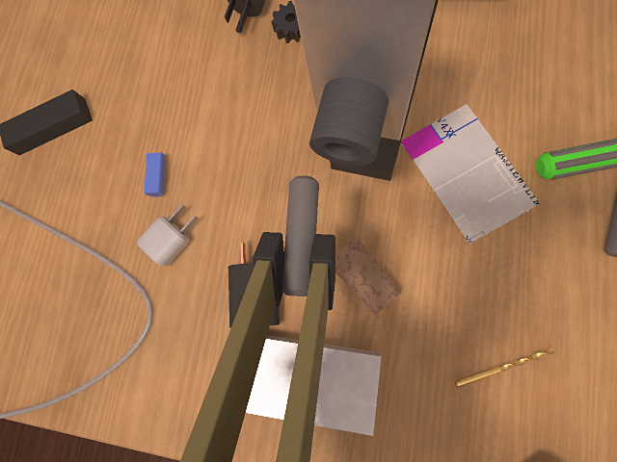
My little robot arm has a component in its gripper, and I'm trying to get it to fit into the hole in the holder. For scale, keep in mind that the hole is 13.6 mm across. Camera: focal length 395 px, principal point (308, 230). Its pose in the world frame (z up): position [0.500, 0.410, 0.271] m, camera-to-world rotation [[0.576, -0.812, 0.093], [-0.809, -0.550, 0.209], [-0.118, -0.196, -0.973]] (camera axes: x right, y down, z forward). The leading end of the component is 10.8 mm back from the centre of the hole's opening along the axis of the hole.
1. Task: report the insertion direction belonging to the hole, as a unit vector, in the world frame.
[0.93, 0.36, 0.00]
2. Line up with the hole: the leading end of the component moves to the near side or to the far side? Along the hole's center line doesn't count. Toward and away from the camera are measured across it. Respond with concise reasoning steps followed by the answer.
Tip at (304, 179), hole at (341, 152)
Gap along the axis ≈ 10.8 mm
Pushed straight in, it lands at (310, 156)
Its miss has a component of 11.6 px to the far side
Scale that way ≈ 0.85 px/mm
Offset = 11.6 / 0.85 = 13.6 mm
Final answer: Near side
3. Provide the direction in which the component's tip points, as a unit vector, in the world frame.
[0.85, 0.53, -0.01]
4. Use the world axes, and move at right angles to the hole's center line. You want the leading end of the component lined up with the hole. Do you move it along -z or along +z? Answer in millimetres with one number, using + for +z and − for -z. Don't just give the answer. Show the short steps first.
Move right ≈ 12.2 mm, along [0.35, -0.92, -0.17]
Move to the far side ≈ -13.6 mm, along [-0.06, 0.16, -0.99]
z: 12.2 × -0.17 + -13.6 × -0.99 = 11.4 mm
Final answer: 11.4
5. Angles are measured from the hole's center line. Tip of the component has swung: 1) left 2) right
1
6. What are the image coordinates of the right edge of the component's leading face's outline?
(314, 179)
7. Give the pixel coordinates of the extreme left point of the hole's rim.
(325, 148)
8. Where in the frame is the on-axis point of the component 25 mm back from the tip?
(300, 235)
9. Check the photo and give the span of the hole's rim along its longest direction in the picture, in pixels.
34
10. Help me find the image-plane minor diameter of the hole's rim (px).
13
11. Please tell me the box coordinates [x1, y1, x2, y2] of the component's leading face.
[294, 175, 314, 182]
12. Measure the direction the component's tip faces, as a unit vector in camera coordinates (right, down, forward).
[0.06, -0.98, 0.20]
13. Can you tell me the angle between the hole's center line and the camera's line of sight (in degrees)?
69
